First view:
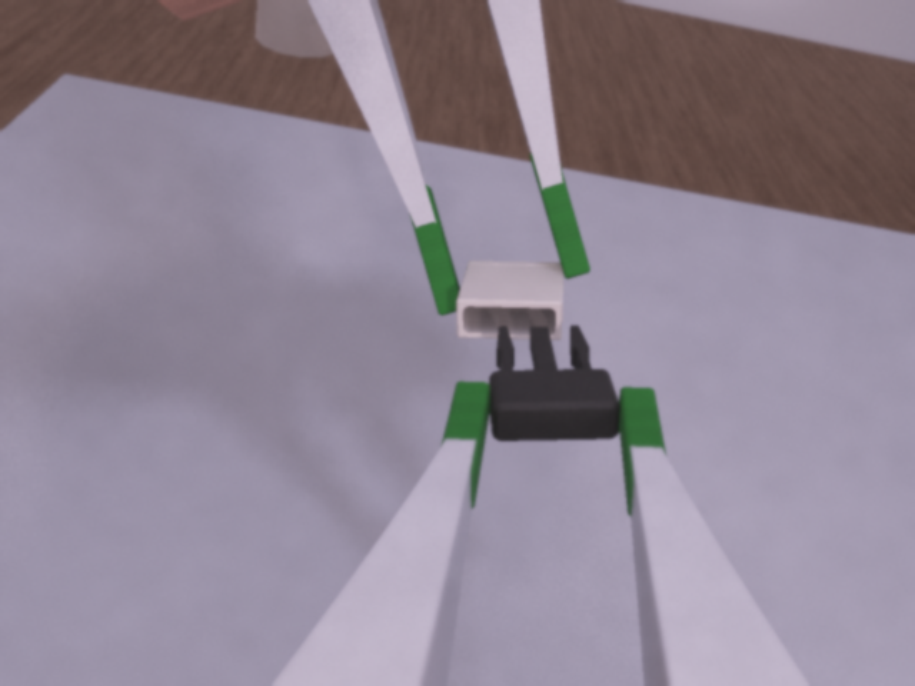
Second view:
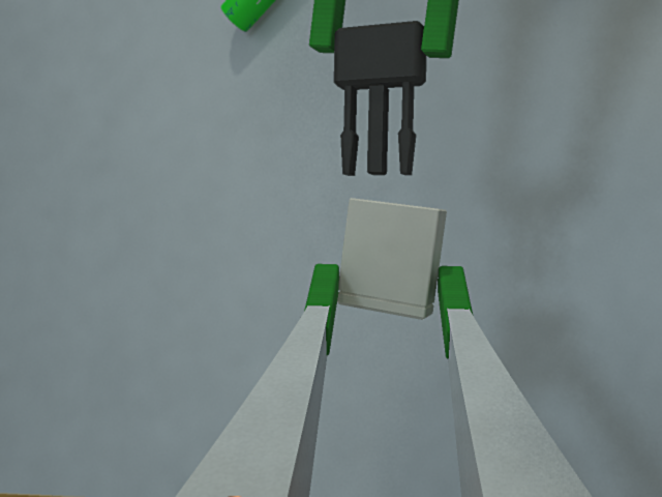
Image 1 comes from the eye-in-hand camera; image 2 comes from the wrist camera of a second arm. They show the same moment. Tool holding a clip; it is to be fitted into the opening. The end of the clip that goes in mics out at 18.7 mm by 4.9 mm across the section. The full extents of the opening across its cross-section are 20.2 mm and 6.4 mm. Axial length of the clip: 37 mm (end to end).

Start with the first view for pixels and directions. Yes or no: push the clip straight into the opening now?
No. Swing the clip's rear end 7° to the left, pivoting on its tip. Move the clip 7 mm to the left. Then push it straight in.
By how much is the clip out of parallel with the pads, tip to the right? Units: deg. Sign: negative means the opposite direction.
-7
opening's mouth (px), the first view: (509, 320)
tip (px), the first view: (538, 336)
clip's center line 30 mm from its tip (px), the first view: (552, 405)
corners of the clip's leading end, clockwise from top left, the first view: (498, 326), (579, 324), (578, 345), (498, 347)
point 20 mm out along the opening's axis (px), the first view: (503, 359)
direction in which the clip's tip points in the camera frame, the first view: [-0.01, -0.43, 0.90]
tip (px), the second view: (377, 174)
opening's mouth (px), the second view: (398, 203)
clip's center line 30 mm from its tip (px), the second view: (380, 54)
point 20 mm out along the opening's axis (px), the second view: (408, 122)
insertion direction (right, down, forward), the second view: [-0.12, 0.99, 0.08]
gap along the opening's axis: 7 mm
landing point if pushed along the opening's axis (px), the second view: (373, 200)
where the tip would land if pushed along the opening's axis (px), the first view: (539, 324)
